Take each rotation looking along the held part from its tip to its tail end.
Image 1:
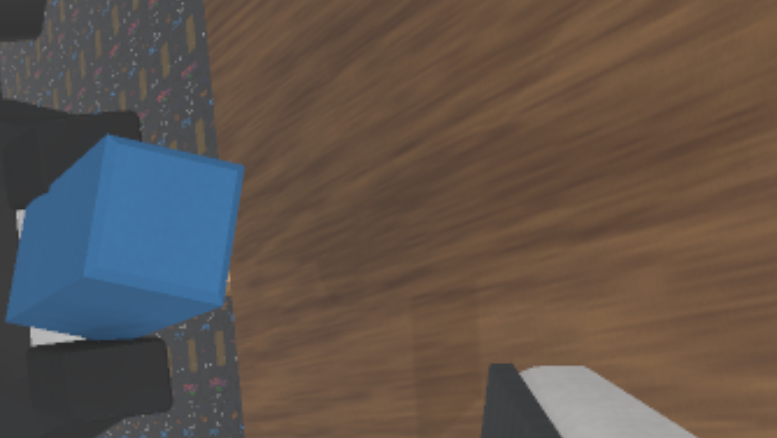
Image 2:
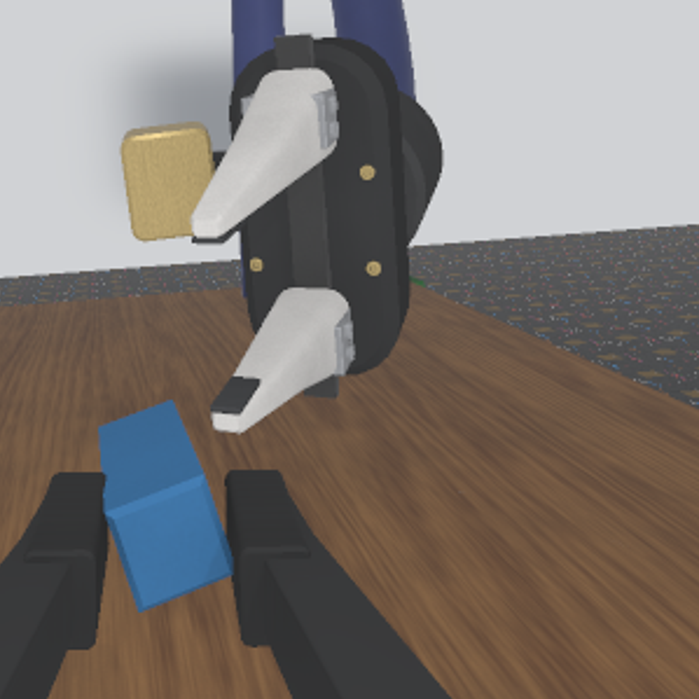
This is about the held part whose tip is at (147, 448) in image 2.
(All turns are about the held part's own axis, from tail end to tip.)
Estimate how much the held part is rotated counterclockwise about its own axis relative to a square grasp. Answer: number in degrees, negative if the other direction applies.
-18
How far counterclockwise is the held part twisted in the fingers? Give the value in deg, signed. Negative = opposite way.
-18
